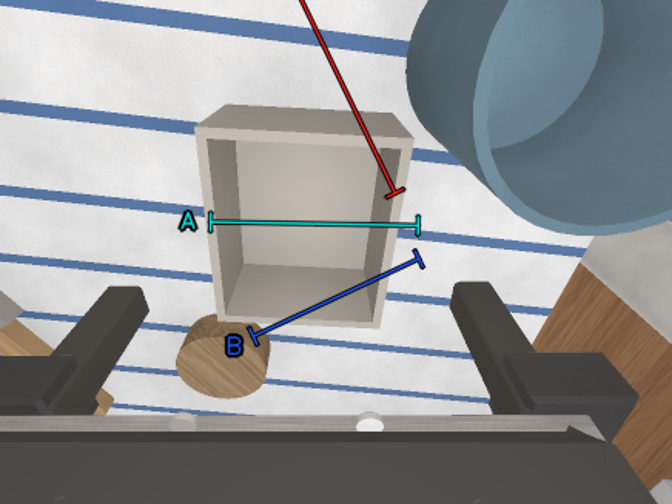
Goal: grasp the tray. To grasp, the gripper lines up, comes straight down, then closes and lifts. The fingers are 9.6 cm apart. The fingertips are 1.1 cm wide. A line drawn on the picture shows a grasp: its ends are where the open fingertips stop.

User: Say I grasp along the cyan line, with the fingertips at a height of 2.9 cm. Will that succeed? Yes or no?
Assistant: Yes
